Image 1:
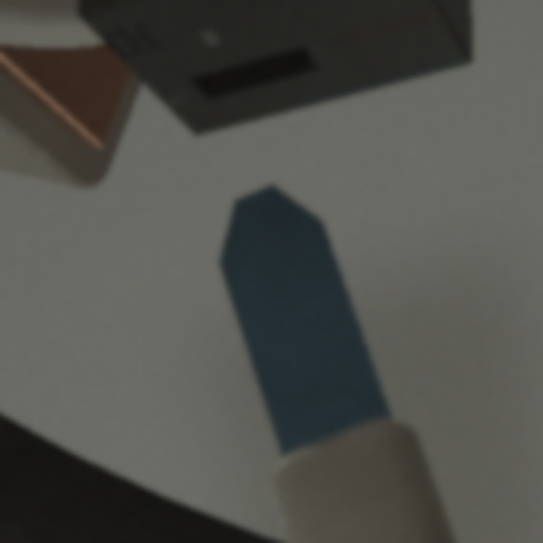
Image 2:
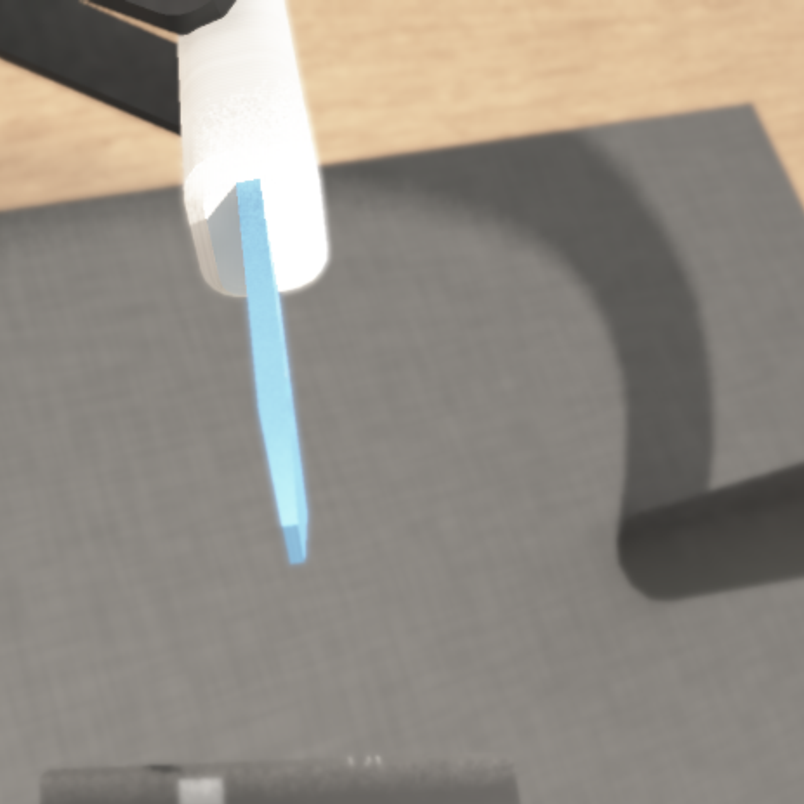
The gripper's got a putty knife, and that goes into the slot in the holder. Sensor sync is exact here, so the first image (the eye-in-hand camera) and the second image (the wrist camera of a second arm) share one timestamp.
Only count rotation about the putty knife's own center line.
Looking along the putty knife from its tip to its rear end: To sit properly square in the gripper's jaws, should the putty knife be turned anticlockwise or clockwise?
Anticlockwise

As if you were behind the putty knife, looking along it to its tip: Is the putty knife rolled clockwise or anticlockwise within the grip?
Anticlockwise
